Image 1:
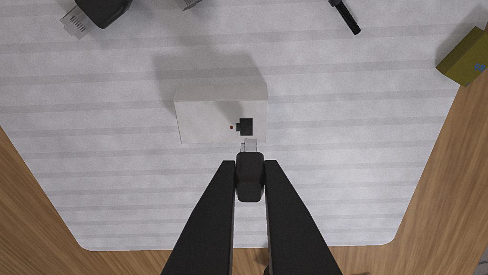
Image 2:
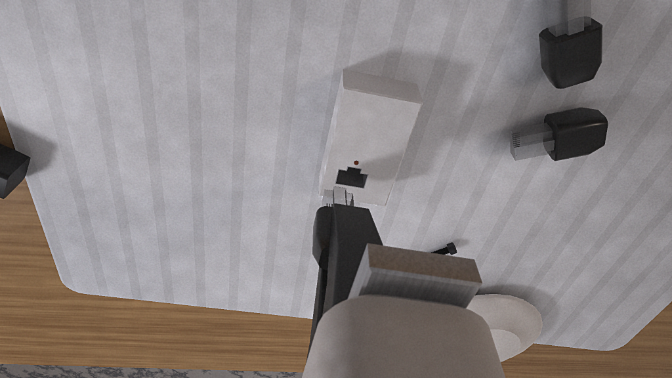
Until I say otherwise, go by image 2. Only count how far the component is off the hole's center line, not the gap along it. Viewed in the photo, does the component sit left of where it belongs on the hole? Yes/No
Yes

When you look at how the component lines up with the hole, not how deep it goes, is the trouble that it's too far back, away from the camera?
Yes

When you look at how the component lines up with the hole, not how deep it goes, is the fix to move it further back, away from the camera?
No
